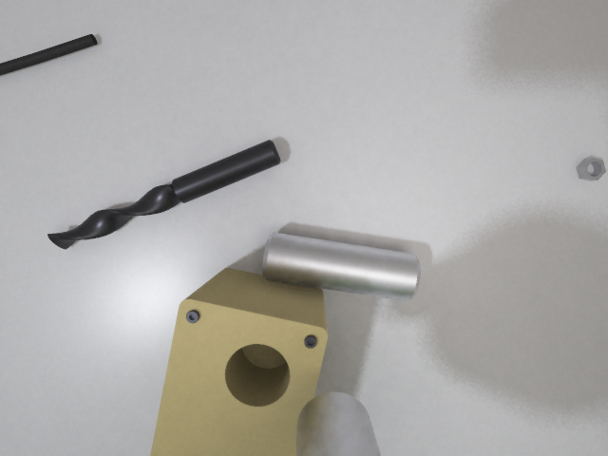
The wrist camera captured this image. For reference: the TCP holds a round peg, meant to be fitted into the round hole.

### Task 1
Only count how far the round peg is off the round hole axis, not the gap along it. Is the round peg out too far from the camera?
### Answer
Yes

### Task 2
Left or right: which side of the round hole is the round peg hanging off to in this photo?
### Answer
right

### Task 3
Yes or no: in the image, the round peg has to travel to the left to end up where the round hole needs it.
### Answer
Yes

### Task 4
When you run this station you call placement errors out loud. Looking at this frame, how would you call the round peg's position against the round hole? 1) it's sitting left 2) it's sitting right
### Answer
2
